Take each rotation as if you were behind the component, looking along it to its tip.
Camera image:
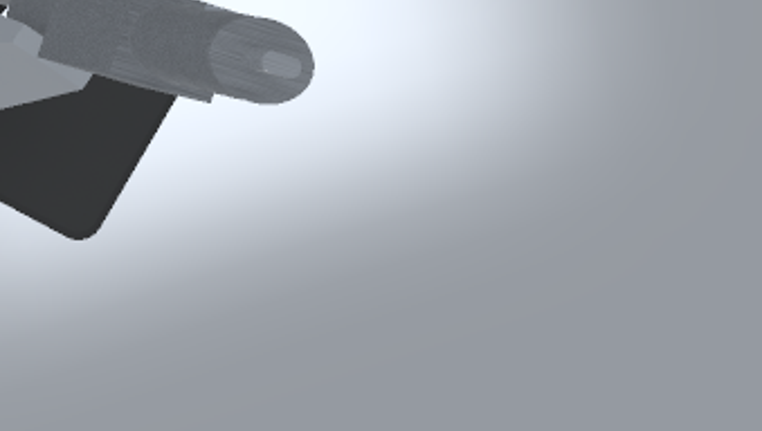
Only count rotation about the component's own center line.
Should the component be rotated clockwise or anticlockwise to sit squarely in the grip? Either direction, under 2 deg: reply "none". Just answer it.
Anticlockwise

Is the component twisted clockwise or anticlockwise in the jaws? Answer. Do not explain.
Clockwise

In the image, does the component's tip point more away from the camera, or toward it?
Toward
